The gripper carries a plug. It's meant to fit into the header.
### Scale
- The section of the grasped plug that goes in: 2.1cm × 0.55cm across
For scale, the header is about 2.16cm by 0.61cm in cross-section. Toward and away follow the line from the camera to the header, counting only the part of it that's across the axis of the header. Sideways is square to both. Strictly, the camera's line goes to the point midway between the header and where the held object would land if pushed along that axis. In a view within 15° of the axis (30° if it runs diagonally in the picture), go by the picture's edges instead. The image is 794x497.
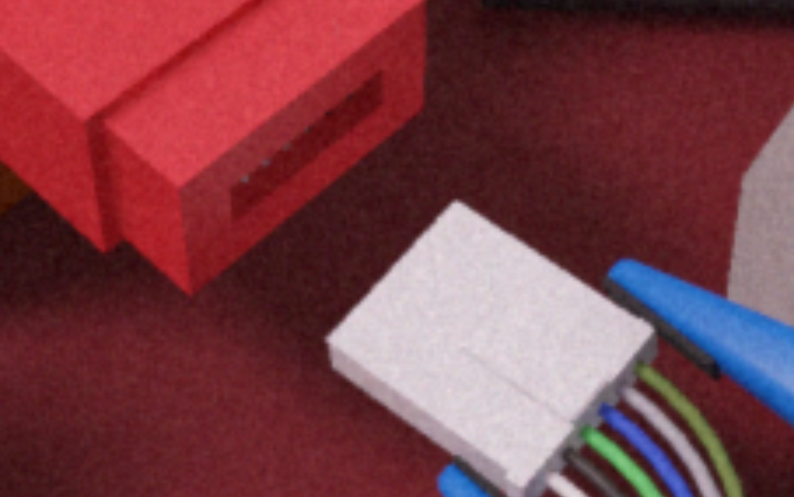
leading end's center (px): (393, 281)
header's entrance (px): (308, 145)
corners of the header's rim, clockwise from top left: (229, 188), (383, 67), (383, 104), (232, 224)
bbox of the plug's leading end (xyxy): [325, 199, 457, 365]
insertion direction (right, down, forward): [-0.71, -0.51, 0.49]
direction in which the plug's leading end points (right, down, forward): [-0.76, -0.45, 0.47]
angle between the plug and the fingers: 4.8°
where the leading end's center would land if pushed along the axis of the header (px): (320, 220)
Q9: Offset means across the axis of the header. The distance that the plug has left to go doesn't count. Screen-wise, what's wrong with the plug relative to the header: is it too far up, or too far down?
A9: It's too far down on the screen.
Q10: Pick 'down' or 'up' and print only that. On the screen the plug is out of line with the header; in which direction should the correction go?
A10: up
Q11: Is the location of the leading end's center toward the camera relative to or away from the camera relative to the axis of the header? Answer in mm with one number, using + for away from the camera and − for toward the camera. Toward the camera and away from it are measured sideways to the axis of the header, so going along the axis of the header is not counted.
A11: 13.5
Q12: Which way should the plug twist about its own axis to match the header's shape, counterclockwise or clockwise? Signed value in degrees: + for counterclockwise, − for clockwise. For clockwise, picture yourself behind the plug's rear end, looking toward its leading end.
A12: -5.0
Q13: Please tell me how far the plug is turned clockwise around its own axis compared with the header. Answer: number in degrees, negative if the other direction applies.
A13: -5.0
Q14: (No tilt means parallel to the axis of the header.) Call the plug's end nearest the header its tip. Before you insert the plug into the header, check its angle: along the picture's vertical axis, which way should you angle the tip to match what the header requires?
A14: Up
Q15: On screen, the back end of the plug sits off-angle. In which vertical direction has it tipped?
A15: Up
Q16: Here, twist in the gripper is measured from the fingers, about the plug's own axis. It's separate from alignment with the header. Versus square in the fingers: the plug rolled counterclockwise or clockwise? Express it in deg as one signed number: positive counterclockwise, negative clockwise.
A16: -16.7
